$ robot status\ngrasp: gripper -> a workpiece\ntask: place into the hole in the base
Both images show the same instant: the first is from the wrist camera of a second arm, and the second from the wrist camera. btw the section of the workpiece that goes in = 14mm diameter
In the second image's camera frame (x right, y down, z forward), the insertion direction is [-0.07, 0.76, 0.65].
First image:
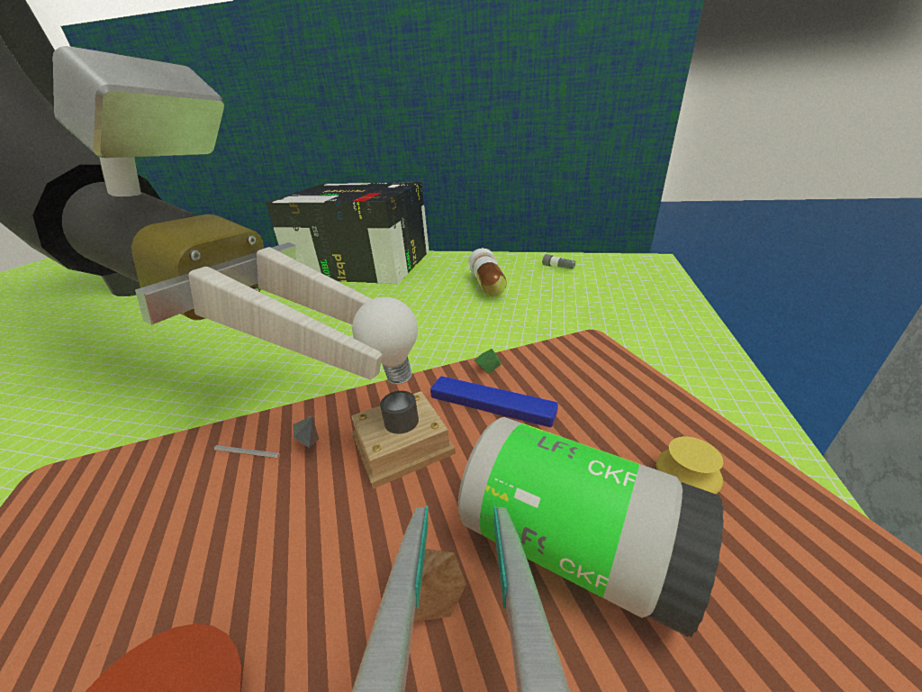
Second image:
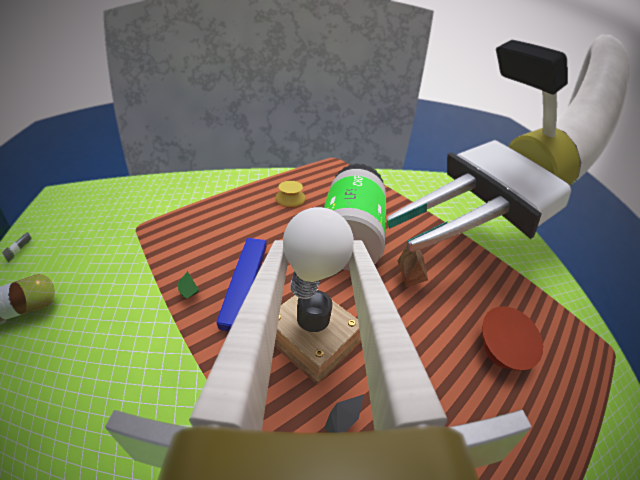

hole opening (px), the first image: (397, 401)
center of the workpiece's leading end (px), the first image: (399, 375)
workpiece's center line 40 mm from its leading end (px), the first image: (381, 316)
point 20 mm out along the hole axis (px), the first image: (392, 371)
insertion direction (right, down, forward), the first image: [0.06, 0.84, 0.54]
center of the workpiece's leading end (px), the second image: (303, 289)
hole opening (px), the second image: (315, 302)
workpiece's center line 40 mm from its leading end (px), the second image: (322, 229)
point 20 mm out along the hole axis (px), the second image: (317, 278)
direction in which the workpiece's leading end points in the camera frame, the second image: [-0.24, 0.74, 0.62]
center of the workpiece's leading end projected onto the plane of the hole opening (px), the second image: (302, 303)
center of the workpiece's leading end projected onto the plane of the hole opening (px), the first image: (402, 393)
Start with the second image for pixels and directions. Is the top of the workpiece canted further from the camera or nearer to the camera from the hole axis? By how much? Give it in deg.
further, 1°
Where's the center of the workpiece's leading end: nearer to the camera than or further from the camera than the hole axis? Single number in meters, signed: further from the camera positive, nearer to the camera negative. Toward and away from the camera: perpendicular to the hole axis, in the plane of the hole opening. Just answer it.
-0.0009
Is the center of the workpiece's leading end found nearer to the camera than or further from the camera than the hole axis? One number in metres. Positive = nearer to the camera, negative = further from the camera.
+0.0009
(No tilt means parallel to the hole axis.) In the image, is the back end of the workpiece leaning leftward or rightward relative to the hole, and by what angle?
Rightward, 10°
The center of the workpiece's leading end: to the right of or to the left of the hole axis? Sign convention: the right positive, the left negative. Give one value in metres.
-0.0070
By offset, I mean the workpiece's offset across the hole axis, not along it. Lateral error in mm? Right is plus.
-7.0 mm
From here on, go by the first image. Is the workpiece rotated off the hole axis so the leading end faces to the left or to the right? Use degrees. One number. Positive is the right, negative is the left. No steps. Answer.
+5
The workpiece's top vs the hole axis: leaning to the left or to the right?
left
